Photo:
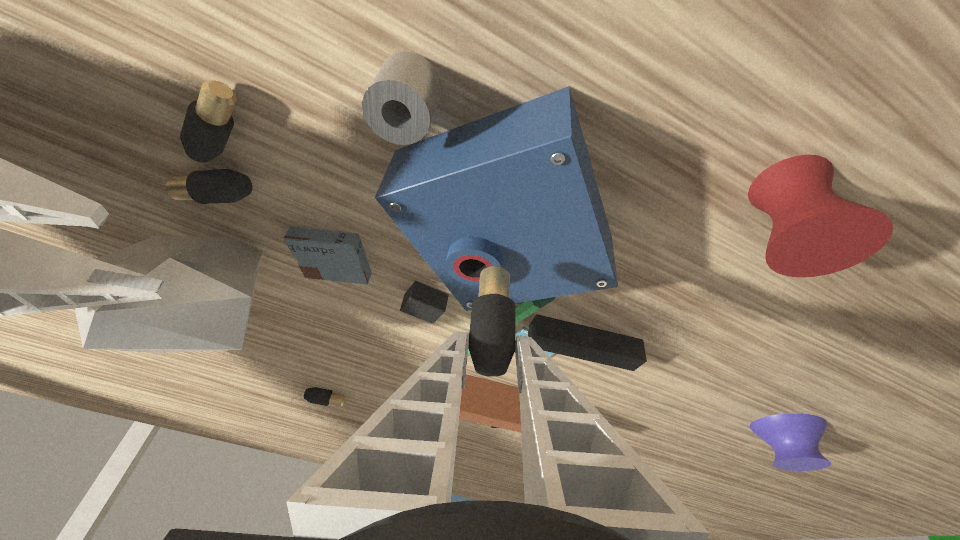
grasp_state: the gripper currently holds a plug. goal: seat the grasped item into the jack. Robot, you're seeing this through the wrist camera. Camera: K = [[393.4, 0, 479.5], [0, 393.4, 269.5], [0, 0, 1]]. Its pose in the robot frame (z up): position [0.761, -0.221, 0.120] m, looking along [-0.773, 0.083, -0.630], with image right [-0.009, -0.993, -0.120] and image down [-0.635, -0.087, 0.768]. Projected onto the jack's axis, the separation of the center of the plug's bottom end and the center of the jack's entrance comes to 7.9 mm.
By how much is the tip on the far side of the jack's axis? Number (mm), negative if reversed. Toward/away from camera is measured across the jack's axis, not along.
-10

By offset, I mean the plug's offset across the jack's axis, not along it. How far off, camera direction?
10 mm too close to the camera.

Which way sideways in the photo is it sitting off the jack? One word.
right

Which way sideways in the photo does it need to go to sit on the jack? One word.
left

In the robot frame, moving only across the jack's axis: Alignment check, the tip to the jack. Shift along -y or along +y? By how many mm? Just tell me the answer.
+y, 9 mm

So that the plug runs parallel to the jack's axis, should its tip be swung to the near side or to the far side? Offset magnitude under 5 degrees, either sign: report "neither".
neither

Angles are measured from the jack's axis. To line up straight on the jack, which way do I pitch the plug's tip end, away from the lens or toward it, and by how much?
Away from the lens, 2°

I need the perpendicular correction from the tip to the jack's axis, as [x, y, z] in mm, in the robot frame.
[-8.7, 8.9, 0.0]

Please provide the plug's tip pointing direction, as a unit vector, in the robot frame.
[0.04, 0.06, -1.00]

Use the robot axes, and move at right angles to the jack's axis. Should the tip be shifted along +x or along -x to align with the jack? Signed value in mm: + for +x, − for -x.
-9

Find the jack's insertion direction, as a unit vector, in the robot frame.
[0.00, 0.00, -1.00]
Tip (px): (495, 272)
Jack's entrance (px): (473, 268)
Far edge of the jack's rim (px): (472, 277)
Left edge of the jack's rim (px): (459, 266)
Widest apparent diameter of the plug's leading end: 21 px
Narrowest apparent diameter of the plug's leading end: 12 px
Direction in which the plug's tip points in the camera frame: [0.06, -0.80, 0.60]
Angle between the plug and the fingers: 28 degrees
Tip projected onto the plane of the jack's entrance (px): (497, 255)
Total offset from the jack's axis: 13 mm
